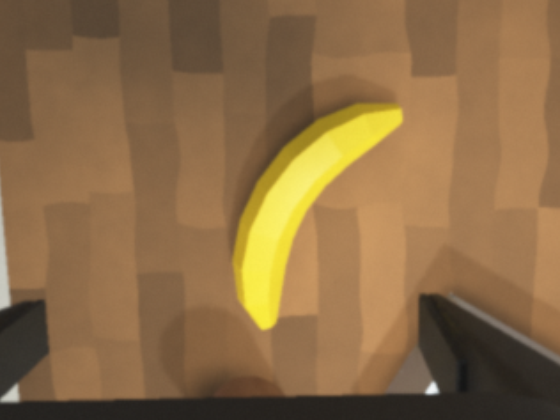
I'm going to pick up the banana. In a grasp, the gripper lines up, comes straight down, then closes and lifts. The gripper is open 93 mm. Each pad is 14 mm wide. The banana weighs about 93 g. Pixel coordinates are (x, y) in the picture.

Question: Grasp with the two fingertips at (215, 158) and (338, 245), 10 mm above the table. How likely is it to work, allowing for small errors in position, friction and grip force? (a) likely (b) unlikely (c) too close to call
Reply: a
